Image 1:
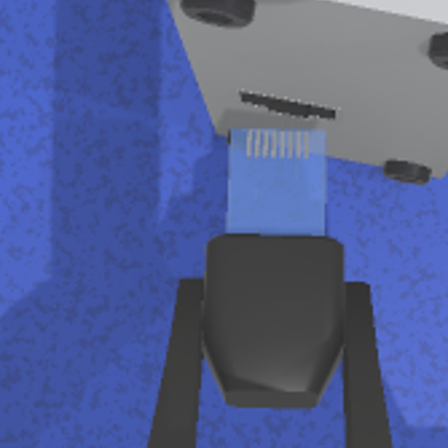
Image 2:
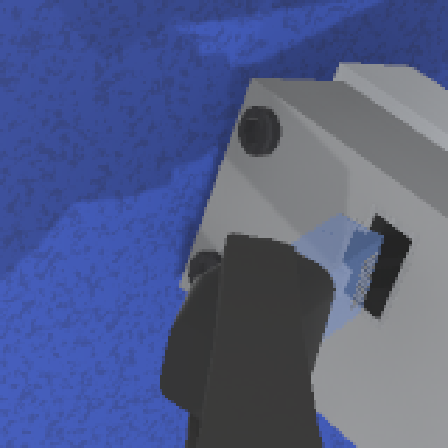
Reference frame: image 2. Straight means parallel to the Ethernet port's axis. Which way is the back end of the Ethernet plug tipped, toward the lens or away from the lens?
Toward the lens
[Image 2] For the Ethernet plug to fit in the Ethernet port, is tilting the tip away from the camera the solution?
No
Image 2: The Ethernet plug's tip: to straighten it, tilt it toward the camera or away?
Toward, by 8.0°.
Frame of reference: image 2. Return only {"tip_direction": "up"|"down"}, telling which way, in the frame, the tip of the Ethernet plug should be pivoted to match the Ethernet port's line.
{"tip_direction": "down"}
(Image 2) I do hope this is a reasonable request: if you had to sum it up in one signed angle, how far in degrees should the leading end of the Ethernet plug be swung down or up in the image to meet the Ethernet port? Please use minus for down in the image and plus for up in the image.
-17.8°
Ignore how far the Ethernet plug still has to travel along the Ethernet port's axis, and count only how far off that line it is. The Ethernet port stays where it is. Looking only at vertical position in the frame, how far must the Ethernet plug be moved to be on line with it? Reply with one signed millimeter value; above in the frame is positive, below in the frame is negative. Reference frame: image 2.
-0.9 mm
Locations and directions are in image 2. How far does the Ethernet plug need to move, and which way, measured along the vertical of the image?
0.9 mm toward the bottom
